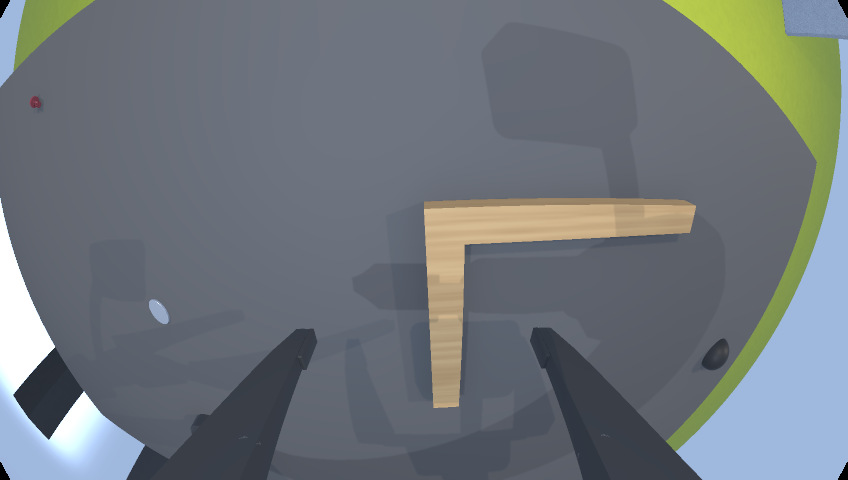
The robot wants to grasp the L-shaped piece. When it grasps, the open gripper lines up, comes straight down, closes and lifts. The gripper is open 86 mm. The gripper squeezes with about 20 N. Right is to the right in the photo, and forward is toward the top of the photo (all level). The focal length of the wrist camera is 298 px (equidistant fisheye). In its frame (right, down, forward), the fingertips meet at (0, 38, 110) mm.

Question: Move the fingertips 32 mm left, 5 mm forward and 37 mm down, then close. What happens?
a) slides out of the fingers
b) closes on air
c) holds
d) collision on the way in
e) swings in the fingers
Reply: d

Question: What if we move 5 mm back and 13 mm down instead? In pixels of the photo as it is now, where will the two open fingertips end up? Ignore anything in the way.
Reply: (326, 323) and (520, 322)

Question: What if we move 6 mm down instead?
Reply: (319, 326) and (527, 324)
